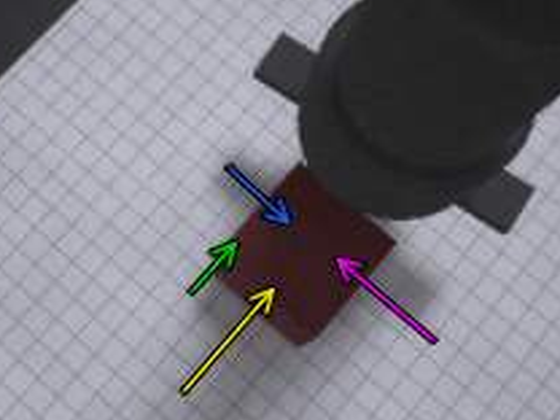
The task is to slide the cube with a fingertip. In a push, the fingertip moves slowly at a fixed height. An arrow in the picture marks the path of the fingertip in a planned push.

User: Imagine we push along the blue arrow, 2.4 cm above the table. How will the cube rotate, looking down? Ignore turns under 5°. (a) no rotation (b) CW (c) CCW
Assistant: b
